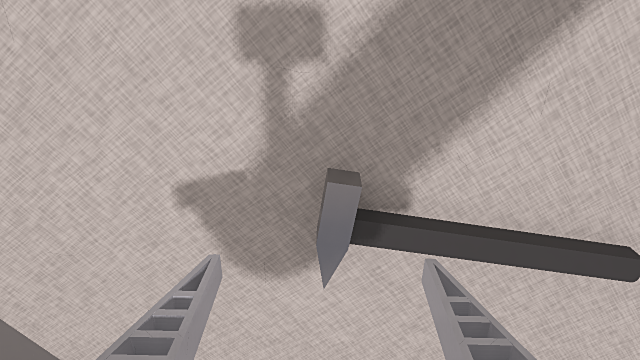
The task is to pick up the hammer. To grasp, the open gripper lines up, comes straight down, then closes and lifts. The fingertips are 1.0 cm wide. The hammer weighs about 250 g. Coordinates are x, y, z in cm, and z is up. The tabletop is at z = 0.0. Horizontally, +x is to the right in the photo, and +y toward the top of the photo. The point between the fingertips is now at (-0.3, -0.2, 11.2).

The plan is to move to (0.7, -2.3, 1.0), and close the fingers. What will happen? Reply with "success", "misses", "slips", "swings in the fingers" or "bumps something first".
success

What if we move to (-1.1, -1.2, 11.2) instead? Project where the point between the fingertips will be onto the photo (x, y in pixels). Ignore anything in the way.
(300, 289)

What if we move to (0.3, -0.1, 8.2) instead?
(337, 223)
